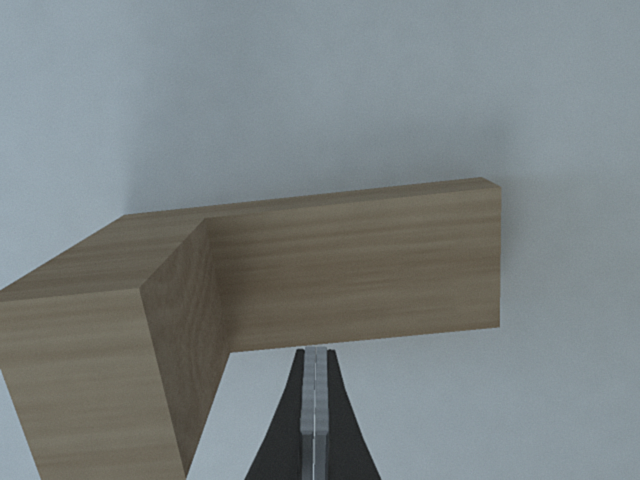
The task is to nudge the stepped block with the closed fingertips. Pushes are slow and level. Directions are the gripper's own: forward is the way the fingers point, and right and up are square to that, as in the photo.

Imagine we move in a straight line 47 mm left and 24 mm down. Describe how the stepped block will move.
It slides, and turns clockwise by about 20° (seen from above).
